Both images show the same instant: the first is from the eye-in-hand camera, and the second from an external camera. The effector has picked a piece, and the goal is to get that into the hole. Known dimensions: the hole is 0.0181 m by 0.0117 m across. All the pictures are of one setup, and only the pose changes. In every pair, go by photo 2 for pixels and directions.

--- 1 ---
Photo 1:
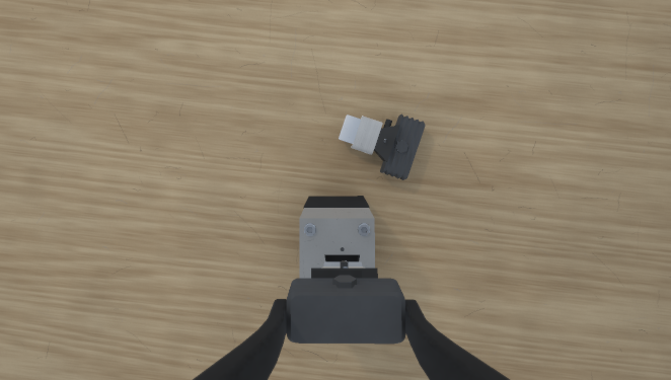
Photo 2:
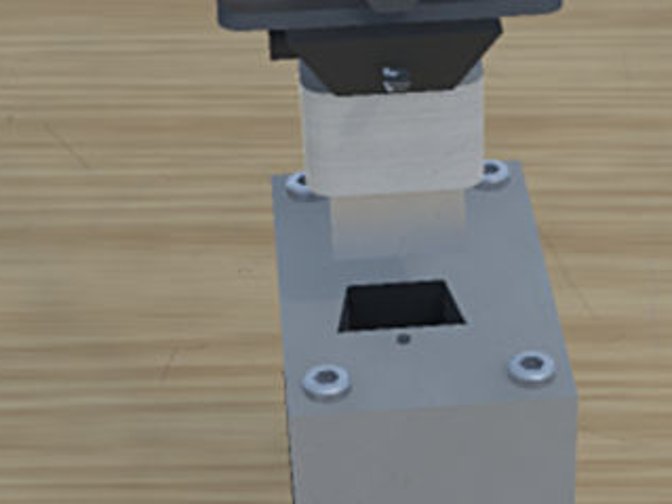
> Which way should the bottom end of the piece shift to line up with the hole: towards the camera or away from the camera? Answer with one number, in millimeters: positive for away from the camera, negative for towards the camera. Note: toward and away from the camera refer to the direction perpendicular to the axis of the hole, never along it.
0.0

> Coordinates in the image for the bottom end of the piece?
(396, 235)

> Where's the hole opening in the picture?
(398, 305)

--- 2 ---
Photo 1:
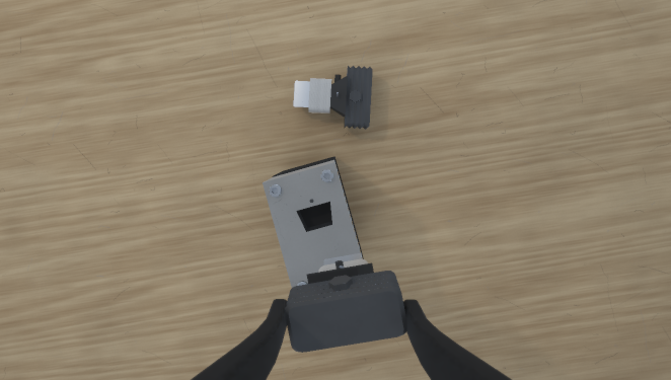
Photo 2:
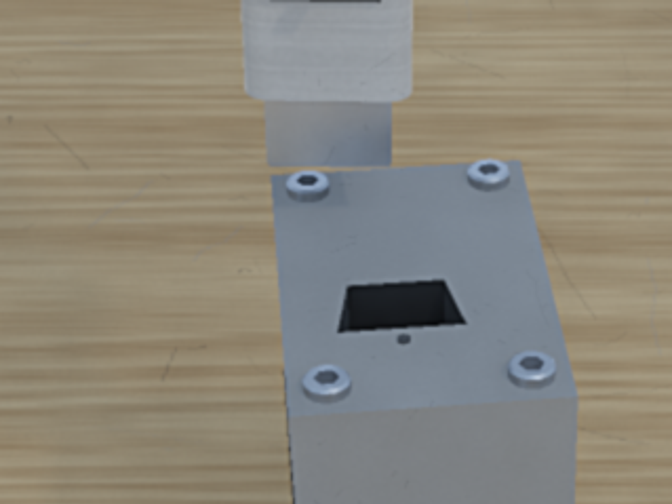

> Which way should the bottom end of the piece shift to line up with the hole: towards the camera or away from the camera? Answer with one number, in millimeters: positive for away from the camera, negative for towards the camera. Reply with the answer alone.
-24.7

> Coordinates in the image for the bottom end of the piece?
(330, 150)

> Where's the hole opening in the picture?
(398, 305)

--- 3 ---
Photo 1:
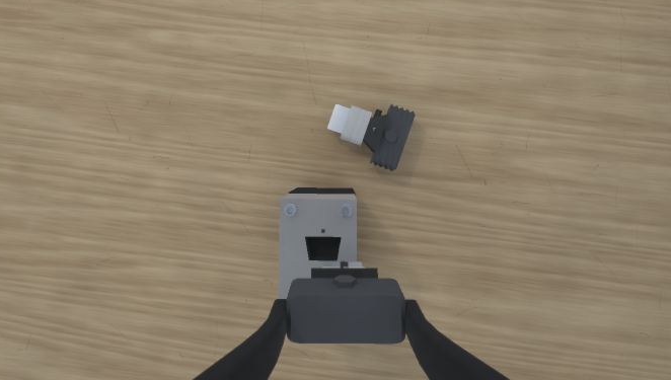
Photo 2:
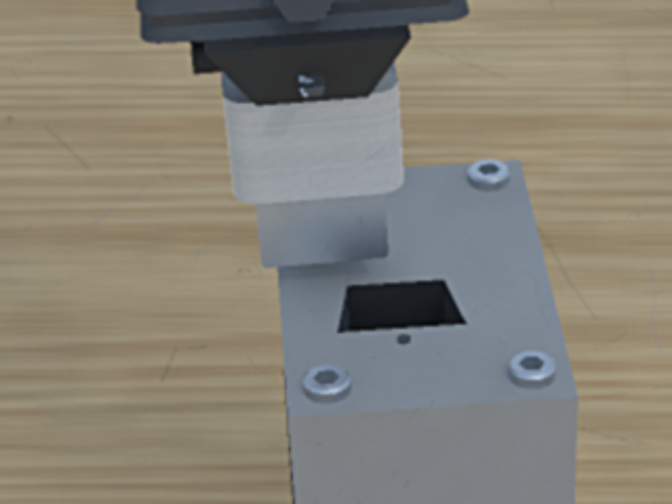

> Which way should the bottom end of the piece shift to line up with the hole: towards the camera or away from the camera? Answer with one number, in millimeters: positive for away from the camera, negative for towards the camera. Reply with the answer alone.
-10.3

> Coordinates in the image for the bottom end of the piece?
(323, 243)

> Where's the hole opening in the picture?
(398, 305)

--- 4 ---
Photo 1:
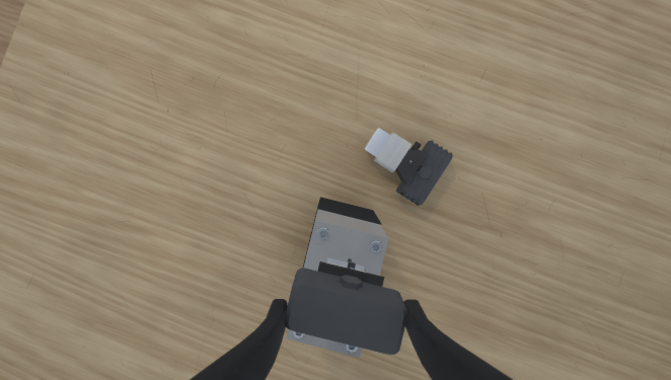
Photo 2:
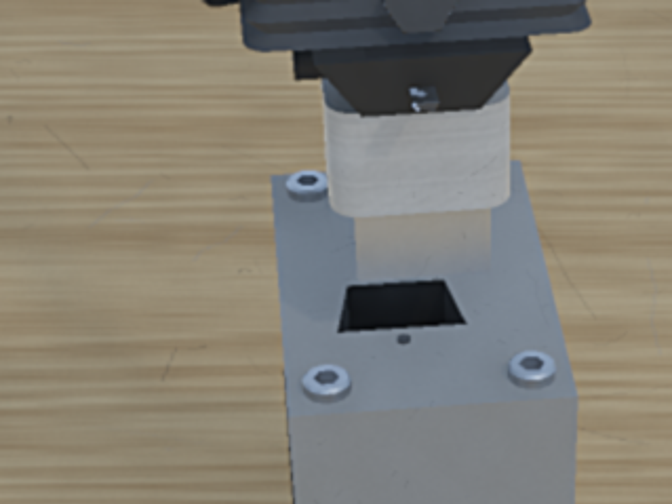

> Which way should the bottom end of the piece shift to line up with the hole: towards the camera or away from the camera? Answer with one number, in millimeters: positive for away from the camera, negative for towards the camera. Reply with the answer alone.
4.6

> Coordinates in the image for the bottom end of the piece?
(420, 255)

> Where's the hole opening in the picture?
(398, 305)

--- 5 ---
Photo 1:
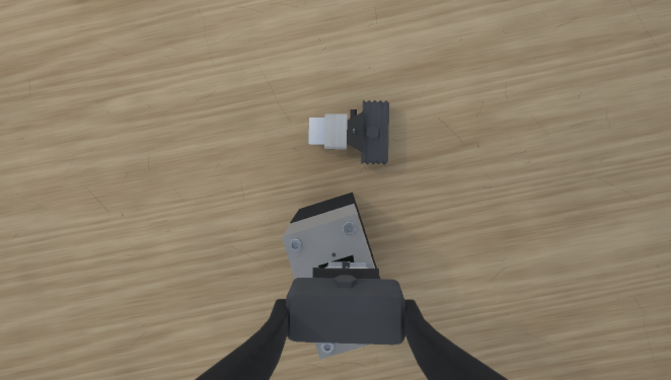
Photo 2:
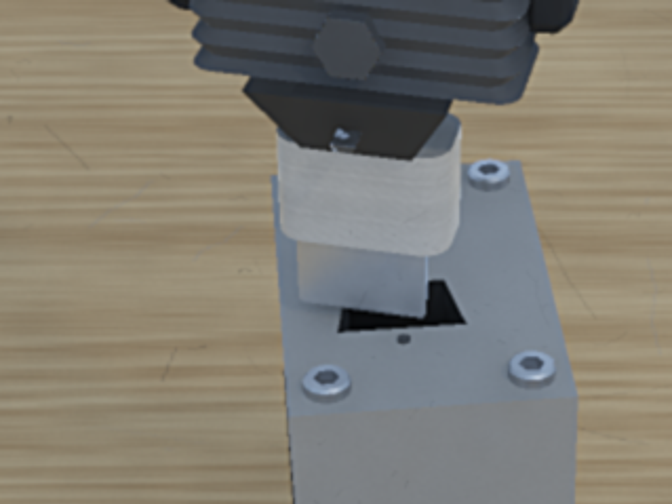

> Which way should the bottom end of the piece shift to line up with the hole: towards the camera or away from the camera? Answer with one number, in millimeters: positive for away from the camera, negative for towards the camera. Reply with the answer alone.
-1.2

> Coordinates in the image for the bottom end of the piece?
(371, 288)

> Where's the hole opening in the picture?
(398, 305)

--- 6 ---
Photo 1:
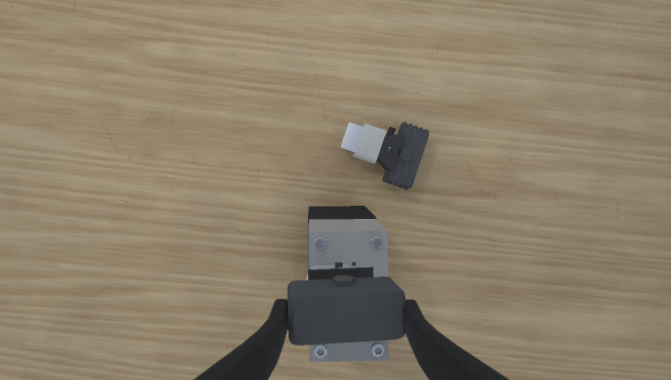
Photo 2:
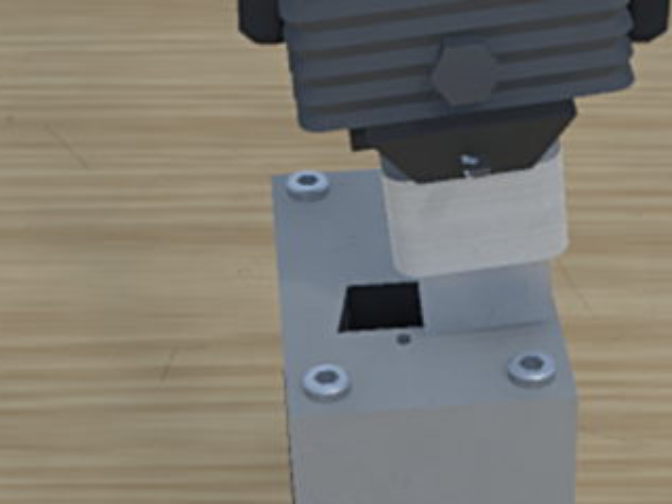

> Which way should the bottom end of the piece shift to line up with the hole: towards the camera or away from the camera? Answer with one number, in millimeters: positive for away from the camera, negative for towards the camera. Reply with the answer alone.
1.9

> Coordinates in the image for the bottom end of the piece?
(485, 305)

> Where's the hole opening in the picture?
(398, 305)
